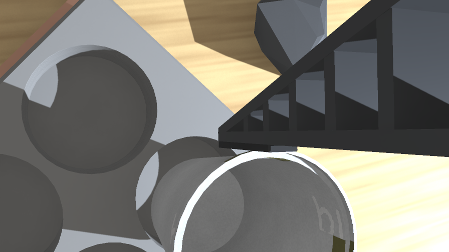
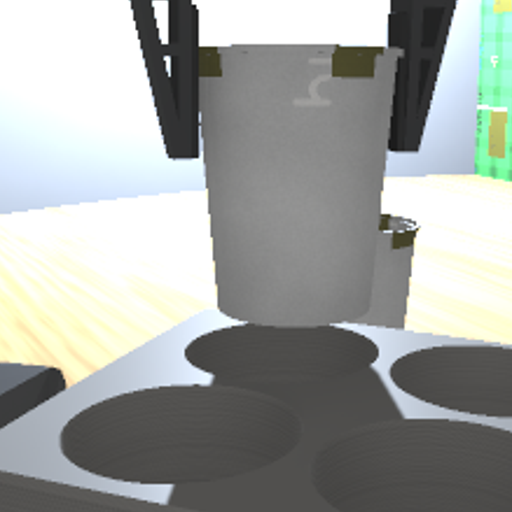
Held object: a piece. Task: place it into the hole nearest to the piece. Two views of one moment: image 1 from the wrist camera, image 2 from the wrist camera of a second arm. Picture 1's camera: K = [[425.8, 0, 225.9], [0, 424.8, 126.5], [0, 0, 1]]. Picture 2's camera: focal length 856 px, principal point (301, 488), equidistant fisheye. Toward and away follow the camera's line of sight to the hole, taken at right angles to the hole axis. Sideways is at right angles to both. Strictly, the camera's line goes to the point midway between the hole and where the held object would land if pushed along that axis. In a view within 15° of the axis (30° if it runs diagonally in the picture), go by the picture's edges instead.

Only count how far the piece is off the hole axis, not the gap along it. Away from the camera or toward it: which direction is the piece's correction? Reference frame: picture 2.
Away from the camera.
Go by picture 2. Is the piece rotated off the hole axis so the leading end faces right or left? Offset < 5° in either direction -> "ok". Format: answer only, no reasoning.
ok
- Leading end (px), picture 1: (199, 206)
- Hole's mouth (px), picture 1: (196, 195)
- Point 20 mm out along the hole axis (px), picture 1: (209, 202)
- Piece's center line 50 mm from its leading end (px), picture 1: (244, 233)
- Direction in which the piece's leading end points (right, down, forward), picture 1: [-0.34, 0.01, 0.94]
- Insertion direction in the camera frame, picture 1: [-0.35, 0.02, 0.94]
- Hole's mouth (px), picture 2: (281, 348)
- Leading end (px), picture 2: (294, 304)
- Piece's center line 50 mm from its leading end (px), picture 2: (295, 120)
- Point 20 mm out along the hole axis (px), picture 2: (281, 279)
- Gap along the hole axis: 13.1 mm
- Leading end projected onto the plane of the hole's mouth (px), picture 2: (293, 350)
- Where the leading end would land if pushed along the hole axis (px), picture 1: (191, 202)
